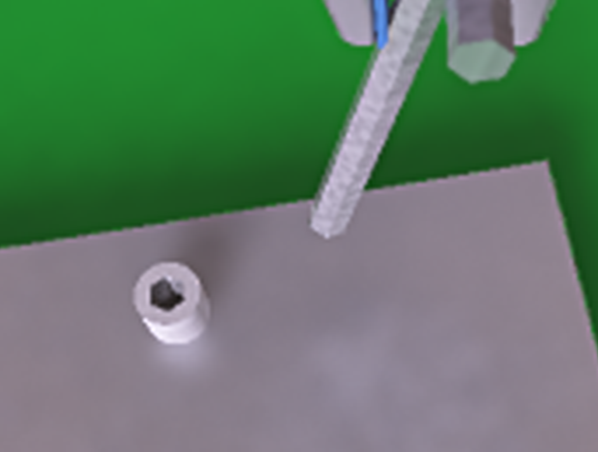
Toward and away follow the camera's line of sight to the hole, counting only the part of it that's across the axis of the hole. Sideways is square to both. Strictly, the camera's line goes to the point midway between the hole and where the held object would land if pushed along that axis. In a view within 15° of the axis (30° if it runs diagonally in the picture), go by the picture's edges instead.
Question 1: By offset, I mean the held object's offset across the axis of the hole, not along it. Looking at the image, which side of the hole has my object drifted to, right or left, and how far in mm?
Right, 21.6 mm
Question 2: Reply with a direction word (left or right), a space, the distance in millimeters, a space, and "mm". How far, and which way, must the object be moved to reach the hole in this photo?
left 21.6 mm
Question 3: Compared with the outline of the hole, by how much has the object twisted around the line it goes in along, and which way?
Clockwise, 10.7°.
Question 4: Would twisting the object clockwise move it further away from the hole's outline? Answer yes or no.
Yes
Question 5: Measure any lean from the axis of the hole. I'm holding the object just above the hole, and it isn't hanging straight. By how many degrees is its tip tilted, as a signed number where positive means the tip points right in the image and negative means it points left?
-17.7°
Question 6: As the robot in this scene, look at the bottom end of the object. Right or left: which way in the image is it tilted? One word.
left
